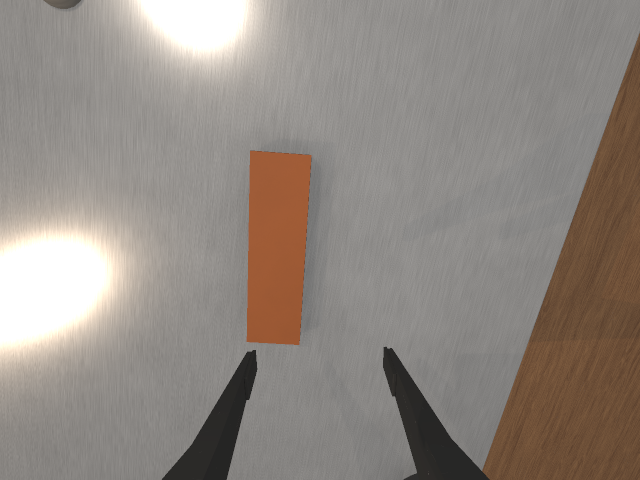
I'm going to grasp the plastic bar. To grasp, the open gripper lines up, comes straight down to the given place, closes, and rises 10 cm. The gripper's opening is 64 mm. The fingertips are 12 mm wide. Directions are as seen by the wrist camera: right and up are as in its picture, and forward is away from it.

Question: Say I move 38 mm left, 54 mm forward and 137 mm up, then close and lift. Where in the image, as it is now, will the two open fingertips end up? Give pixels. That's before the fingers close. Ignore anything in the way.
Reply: (214, 125) and (310, 123)

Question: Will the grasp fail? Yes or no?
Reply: Yes

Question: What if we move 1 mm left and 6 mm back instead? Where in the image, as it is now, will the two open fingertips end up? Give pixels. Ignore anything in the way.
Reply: (251, 363) and (382, 360)

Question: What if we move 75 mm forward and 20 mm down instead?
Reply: (276, 351) and (363, 348)
